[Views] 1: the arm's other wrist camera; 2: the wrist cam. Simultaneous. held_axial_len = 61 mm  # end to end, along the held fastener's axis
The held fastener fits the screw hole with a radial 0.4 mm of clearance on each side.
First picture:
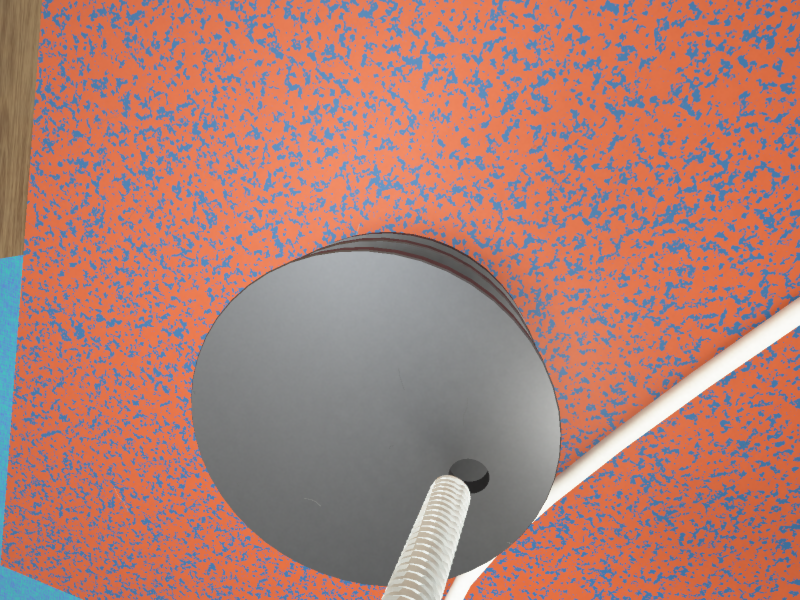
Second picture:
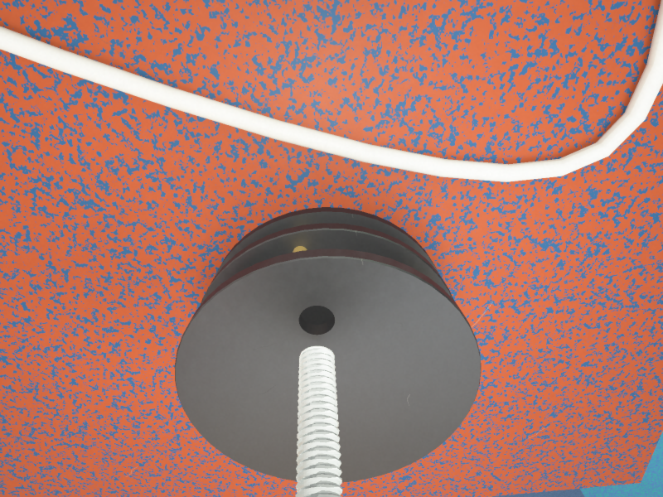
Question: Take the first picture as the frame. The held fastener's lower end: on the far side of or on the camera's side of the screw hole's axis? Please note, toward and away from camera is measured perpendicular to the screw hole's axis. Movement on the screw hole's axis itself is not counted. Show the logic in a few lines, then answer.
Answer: The first picture: leading end at (450, 492), screw hole at (468, 476)
The second picture: leading end at (316, 355), screw hole at (316, 320)
Let g be the gap along the axis, d the offset away from the first picture's camera, and s the offset to the right in the first picture
s ≈ -4.5 mm
In the first picture it looks 3.8 mm out along the axis: 0.6 g + 0.8 d + 0.02 s = 3.8
In the second picture it looks 9.8 mm out along the axis: 0.61 g - 0.39 d - 0.69 s = 9.8
Solving: g = 9.5 mm, d = -2.3 mm
Final answer: Camera's side
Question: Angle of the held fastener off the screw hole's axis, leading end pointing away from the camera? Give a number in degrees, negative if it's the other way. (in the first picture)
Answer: 4
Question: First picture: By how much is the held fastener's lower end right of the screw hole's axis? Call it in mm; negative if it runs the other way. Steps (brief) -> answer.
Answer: Leading end at (450, 492), screw hole at (468, 476)
Gap along the axis ≈ 9.5 mm
Pushed straight in, it lands at (451, 467)
Its miss has a component of 17.0 px left
Scale that way ≈ 3.79 px/mm
Offset = 17.0 / 3.79 = 4.5 mm
Final answer: -4.5
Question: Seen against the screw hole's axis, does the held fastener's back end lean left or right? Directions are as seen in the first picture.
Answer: Left
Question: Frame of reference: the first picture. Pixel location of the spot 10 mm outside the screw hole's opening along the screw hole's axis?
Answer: (469, 503)
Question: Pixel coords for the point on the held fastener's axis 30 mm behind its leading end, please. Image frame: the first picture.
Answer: (414, 591)
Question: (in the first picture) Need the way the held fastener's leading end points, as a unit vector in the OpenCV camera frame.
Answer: [0.33, -0.18, 0.93]
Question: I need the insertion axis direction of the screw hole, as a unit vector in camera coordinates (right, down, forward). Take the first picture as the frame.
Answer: [0.14, -0.26, 0.96]
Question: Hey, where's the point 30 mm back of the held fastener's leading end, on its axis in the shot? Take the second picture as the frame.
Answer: (319, 474)
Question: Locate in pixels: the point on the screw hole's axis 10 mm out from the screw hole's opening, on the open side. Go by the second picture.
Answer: (316, 343)
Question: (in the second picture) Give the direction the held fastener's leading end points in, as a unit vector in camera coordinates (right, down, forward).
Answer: [-0.05, -0.61, 0.79]
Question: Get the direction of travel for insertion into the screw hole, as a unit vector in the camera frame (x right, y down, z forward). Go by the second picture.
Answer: [-0.02, -0.43, 0.90]
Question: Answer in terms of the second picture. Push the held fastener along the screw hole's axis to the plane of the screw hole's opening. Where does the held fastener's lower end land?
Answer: (317, 333)
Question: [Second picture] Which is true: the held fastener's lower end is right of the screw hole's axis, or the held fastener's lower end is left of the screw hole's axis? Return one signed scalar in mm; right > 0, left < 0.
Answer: 0.2
